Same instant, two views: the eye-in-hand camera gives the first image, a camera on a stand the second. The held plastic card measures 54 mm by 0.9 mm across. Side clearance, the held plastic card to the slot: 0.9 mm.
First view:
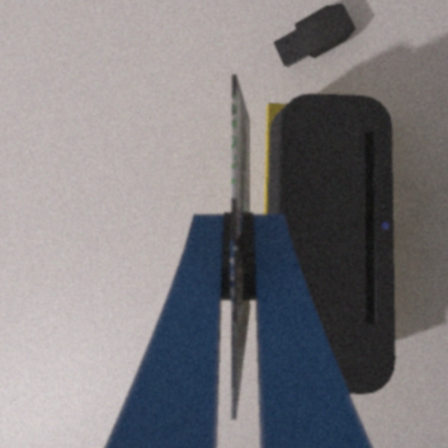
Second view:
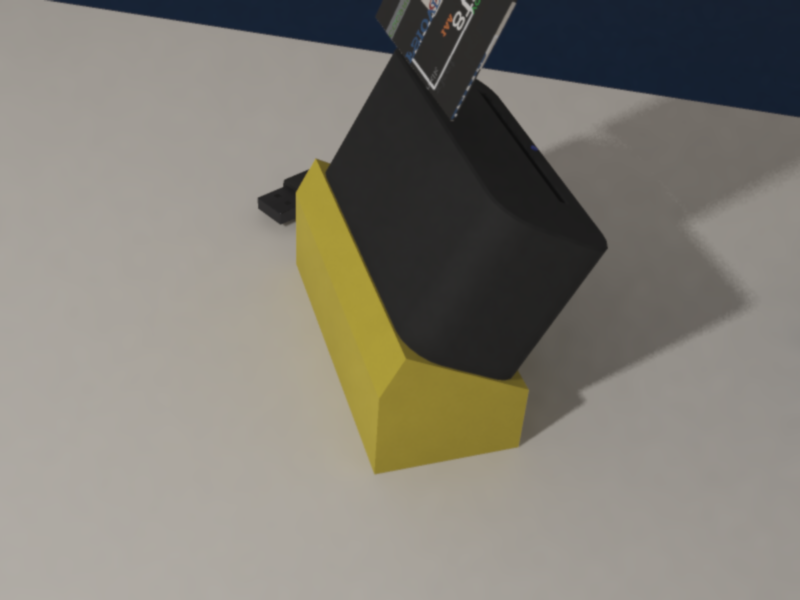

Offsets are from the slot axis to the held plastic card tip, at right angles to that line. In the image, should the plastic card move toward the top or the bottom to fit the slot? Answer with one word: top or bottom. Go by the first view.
bottom
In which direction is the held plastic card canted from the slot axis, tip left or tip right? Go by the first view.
Right
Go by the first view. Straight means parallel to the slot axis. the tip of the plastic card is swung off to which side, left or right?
right
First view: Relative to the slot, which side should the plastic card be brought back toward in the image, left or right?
Right
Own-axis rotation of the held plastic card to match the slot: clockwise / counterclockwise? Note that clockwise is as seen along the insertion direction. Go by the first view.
Clockwise
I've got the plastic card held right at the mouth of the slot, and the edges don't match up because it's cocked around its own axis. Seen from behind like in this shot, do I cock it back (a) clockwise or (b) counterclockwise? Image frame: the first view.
a
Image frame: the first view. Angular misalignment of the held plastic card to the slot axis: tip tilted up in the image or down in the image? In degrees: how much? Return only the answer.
1° down
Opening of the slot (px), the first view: x=370, y=225
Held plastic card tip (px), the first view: x=248, y=211
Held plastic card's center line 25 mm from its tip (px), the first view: x=245, y=216
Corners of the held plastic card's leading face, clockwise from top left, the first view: x=246, y=123, x=249, y=123, x=250, y=305, x=247, y=304
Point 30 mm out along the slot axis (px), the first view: x=396, y=234
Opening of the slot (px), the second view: x=520, y=143
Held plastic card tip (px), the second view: x=411, y=65
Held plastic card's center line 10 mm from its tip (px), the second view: x=429, y=27
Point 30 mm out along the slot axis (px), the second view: x=586, y=42
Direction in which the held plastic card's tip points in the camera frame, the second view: [-0.43, 0.78, 0.46]
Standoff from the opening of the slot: 6.6 mm
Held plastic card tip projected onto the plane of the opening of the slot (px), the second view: x=397, y=88
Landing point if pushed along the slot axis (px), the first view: x=247, y=210
